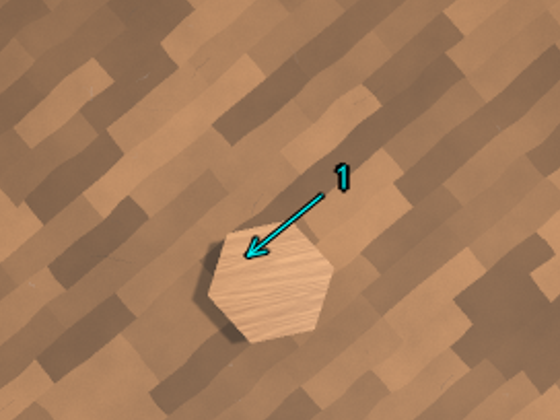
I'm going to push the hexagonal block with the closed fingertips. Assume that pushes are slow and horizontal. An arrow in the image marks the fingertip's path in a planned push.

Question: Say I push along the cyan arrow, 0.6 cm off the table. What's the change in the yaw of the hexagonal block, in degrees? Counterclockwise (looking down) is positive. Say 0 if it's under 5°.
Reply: 34
